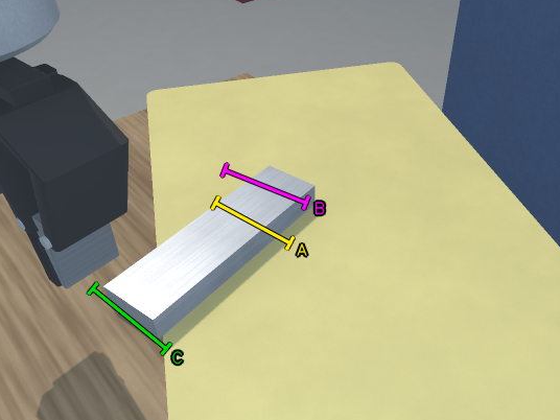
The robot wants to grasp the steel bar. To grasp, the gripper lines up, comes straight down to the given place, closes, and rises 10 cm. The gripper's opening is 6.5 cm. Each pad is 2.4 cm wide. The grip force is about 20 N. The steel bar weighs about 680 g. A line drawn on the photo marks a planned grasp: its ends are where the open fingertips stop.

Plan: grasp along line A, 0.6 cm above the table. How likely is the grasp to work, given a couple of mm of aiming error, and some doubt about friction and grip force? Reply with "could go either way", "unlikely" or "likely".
likely
